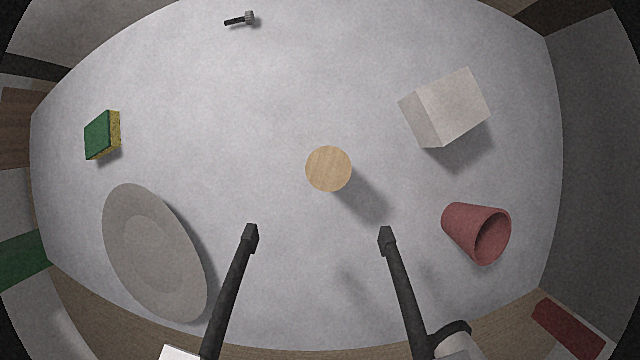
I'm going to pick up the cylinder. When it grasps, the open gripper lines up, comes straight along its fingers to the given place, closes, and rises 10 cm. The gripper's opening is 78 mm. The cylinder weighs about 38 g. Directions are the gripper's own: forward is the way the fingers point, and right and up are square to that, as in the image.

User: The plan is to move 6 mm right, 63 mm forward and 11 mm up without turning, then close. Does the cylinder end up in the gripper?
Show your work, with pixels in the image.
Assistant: Open fingertips: (281, 175) and (370, 176)
Their height above the table: 42 mm
Way in: clear.
The fingers overlap it by 28 mm from their tips.
Width at the pads: 33 mm
Once gripped, the pads press on it about 10° from head-on.
Weight: about 38 g
Center of mass: (326, 166)
The pads can hold that.
Answer: Yes.

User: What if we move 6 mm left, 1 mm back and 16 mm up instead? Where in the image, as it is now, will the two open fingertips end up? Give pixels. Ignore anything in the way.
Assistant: (244, 211) and (373, 214)

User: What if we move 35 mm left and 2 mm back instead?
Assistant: (210, 229) and (324, 236)

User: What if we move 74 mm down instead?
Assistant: (272, 293) and (361, 294)

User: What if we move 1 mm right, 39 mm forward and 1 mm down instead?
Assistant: (271, 201) and (368, 202)

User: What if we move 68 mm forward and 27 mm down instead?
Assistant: (279, 207) and (358, 208)

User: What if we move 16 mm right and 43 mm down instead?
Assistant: (287, 274) and (386, 273)

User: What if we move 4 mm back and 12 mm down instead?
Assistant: (260, 248) and (376, 250)

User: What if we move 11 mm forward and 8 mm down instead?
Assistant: (263, 230) and (373, 232)
